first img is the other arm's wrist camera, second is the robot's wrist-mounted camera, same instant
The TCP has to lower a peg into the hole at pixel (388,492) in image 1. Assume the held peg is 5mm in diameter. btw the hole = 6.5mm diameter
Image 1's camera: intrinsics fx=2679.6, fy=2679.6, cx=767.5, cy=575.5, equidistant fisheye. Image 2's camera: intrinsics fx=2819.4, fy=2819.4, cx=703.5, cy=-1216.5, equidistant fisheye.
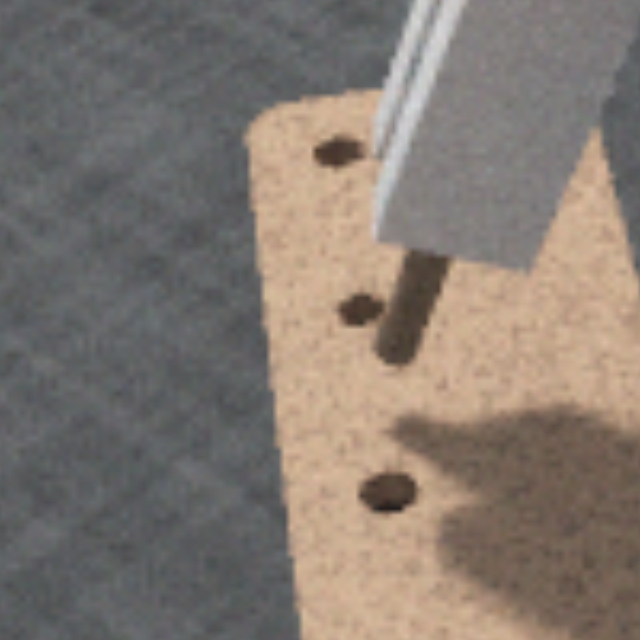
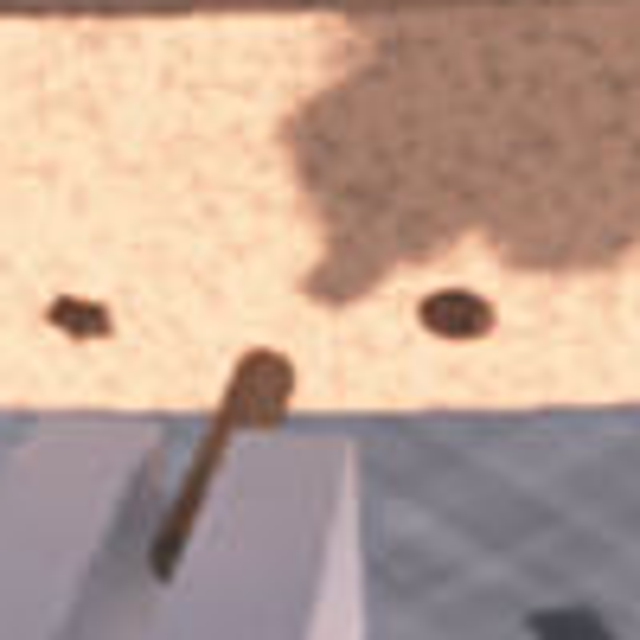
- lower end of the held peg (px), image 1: [392, 353]
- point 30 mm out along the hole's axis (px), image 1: [355, 288]
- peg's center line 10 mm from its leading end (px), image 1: [417, 288]
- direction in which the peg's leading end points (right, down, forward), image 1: [-0.36, 0.65, 0.67]
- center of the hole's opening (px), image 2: [457, 315]
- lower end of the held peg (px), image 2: [267, 372]
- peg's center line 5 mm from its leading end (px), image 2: [254, 401]
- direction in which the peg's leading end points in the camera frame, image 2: [0.04, 0.08, 1.00]
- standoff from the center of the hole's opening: 8 mm
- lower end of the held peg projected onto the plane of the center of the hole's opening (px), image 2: [283, 295]
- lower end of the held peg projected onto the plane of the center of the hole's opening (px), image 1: [400, 406]

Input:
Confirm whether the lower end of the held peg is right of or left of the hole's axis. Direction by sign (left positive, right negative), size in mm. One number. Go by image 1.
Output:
-3

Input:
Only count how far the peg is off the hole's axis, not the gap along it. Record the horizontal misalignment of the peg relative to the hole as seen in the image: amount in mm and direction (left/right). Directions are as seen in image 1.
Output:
3 mm right

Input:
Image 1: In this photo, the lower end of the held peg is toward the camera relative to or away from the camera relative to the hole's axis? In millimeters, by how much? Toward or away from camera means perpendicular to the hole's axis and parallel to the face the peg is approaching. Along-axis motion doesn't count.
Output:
away, 13 mm

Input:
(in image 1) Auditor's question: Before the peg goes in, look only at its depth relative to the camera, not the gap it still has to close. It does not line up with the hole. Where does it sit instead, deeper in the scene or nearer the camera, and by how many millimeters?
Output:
Deeper in the scene, 13 mm

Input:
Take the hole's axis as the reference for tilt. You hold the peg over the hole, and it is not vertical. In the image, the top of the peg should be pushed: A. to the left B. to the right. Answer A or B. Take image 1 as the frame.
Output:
A

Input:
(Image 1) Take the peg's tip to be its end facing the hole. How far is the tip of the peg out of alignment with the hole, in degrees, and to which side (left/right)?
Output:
22 degrees, left
